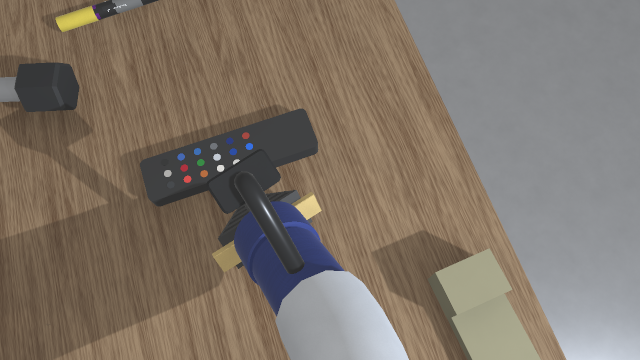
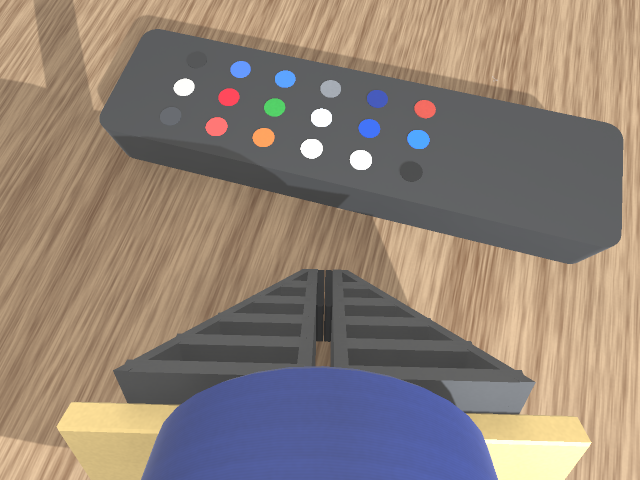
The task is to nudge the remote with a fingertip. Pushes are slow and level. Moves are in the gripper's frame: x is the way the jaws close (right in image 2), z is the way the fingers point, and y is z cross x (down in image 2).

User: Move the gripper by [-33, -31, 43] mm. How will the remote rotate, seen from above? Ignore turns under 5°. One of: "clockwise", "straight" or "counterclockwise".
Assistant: clockwise

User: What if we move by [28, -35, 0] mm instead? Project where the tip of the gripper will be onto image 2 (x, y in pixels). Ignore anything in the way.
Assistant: [435, 185]

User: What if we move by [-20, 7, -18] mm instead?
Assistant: [251, 347]
